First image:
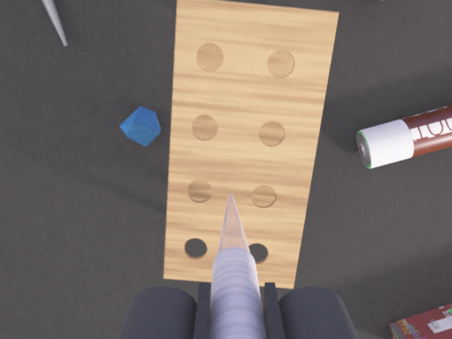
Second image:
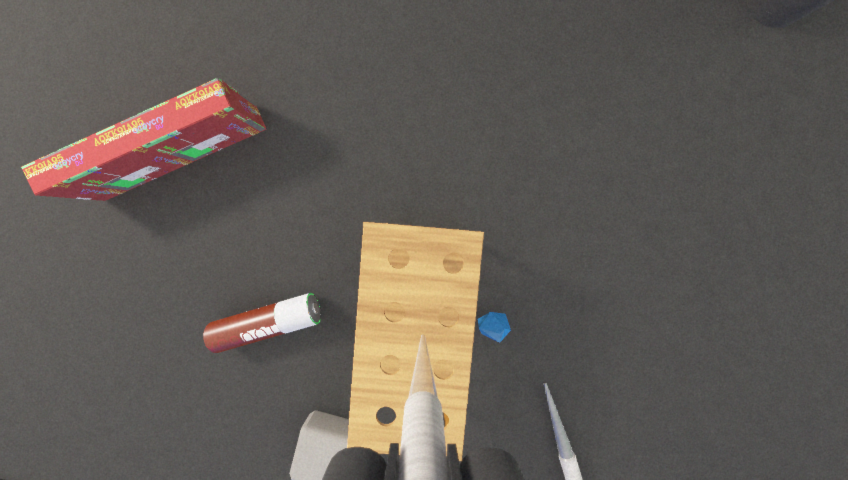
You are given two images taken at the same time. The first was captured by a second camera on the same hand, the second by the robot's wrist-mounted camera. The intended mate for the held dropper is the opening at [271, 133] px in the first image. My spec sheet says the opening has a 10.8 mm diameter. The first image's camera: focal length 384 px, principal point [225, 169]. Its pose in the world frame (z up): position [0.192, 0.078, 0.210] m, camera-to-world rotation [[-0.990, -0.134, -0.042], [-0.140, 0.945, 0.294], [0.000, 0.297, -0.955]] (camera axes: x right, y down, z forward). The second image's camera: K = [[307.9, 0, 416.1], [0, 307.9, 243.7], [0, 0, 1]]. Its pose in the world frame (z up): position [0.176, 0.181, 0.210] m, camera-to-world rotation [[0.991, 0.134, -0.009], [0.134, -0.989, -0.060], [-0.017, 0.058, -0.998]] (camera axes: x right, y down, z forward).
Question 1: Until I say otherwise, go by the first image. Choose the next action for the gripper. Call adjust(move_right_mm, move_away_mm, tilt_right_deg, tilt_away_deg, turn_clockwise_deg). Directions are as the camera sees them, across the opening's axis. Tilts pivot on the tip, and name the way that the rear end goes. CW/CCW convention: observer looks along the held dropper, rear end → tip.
adjust(21.5, -16.4, -1, 2, 0)
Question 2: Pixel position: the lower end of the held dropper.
[230, 195]
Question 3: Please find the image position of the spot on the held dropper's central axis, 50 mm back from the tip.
[233, 259]
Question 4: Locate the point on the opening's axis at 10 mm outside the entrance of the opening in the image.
[274, 139]
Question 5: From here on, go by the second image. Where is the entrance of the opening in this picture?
[390, 364]
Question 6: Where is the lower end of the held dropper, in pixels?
[423, 336]
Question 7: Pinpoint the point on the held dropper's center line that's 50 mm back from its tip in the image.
[423, 401]
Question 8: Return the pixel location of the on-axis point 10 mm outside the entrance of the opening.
[388, 374]
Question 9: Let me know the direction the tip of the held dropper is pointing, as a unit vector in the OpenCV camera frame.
[0.02, -0.09, 1.00]
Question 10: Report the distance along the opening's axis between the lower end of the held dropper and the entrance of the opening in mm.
16.3 mm
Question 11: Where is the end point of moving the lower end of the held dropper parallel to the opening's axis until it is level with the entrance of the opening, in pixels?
[423, 325]
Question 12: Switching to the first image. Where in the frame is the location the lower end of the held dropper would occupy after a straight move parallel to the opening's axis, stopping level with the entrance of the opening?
[230, 182]
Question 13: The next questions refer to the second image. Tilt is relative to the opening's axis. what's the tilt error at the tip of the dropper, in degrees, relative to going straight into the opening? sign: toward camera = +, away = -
+2°
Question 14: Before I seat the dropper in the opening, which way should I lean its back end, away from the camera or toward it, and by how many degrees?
Toward the camera, by 2 degrees.
